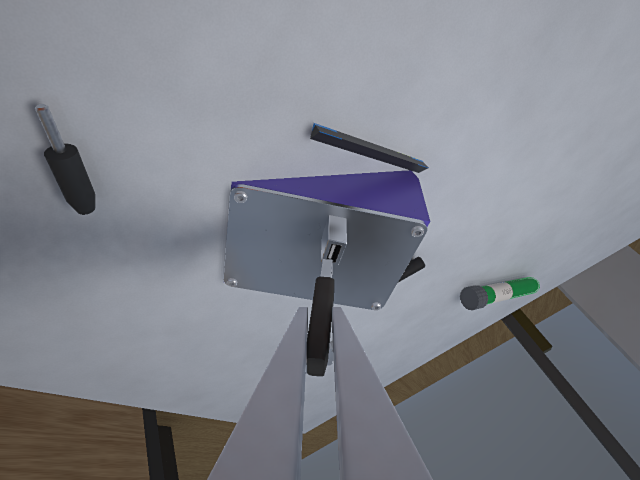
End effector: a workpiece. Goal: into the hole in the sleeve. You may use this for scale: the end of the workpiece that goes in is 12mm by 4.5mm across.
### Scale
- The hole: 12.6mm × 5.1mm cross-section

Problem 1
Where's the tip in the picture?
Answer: (327, 268)

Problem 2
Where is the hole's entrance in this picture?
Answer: (333, 253)

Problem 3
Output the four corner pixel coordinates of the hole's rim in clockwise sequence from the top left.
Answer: (331, 243), (341, 245), (335, 262), (325, 260)

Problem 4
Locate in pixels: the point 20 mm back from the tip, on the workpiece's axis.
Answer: (323, 302)

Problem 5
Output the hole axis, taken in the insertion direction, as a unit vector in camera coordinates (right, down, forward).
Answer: [0.03, -0.69, 0.72]

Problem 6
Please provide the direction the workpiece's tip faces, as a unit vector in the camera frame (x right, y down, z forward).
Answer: [0.10, -0.68, 0.73]

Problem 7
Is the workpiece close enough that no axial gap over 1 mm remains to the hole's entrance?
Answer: no

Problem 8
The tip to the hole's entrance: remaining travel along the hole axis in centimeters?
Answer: 1.46 cm

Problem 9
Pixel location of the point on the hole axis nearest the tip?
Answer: (333, 275)

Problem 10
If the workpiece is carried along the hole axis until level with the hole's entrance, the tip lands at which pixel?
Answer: (328, 245)

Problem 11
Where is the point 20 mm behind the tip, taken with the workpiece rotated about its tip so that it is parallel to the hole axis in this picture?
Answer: (326, 303)

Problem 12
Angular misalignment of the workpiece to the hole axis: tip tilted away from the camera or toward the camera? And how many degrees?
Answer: 0.8 degrees away

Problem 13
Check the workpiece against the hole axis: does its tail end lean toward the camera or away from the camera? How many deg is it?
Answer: 0.8 degrees toward

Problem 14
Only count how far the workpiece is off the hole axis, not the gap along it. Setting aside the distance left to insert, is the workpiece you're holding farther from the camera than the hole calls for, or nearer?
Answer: Nearer

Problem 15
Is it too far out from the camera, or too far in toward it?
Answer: Too far in toward the camera, 5.2 mm.

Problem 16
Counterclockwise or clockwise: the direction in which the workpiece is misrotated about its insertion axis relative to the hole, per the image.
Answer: counterclockwise

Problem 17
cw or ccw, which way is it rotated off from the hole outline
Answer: ccw

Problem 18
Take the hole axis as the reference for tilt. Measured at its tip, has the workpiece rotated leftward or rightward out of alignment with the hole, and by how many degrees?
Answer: Rightward, 4.0°

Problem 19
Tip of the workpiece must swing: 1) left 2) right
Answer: 1

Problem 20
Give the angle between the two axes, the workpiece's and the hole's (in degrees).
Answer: 4.1

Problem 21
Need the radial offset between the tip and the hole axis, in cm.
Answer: 0.59
